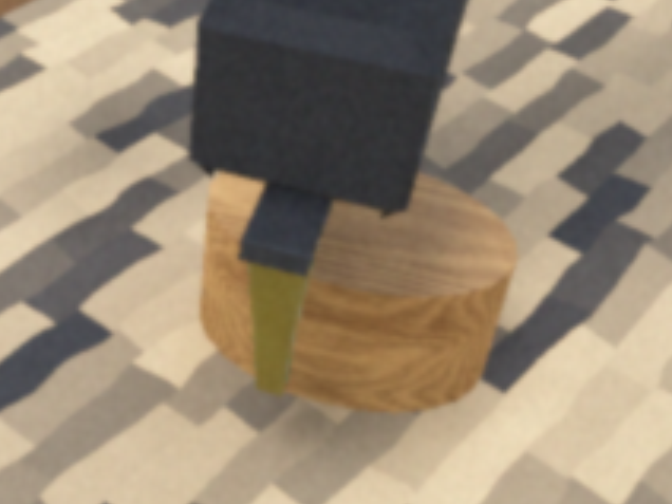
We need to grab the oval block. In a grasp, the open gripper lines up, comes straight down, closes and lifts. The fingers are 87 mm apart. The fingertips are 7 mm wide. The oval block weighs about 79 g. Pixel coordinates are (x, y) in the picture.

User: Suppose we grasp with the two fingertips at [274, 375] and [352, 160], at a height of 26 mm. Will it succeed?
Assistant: Yes
